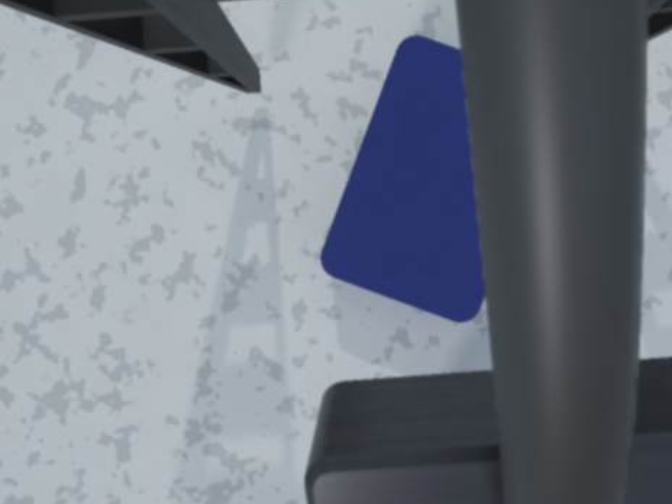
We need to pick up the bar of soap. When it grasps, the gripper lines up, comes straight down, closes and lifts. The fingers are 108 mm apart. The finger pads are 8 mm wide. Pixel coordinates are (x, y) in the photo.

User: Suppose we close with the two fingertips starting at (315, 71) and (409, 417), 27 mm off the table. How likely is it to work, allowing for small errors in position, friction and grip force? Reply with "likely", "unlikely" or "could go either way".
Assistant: unlikely
